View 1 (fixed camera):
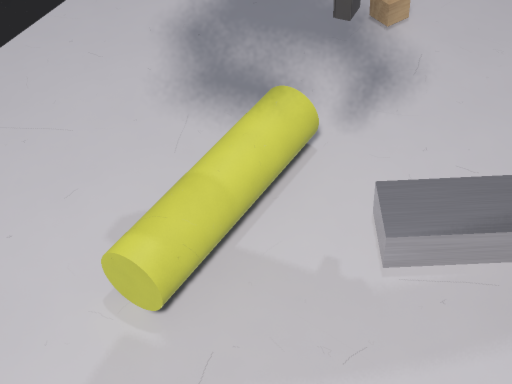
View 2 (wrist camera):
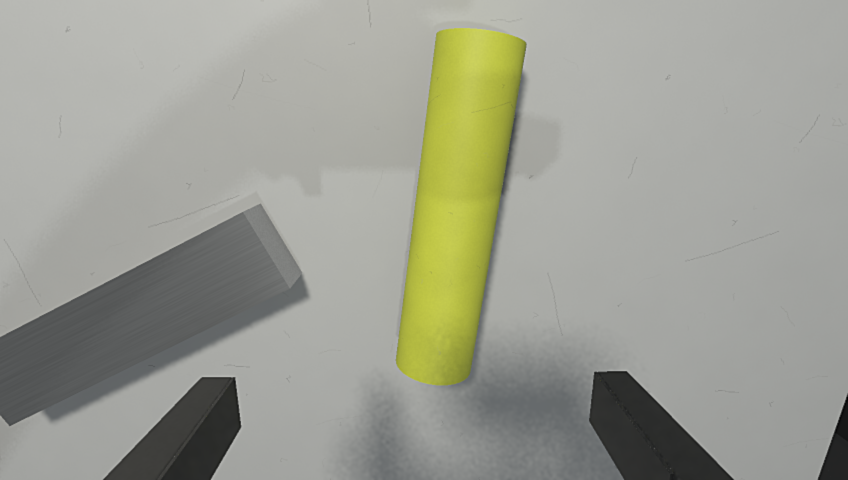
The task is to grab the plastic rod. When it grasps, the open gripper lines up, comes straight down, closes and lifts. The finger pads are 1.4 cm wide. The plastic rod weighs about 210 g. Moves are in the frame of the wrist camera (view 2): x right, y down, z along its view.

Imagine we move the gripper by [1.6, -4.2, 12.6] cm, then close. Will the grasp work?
Yes.

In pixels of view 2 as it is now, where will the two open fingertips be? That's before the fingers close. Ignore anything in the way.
[369, 234] and [531, 233]

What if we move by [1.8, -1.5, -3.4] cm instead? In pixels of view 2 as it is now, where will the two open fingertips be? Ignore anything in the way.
[255, 392] and [772, 384]

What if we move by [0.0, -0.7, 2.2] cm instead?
[270, 351] and [563, 347]

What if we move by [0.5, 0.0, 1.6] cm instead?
[280, 380] and [586, 376]

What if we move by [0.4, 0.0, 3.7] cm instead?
[298, 360] and [560, 356]
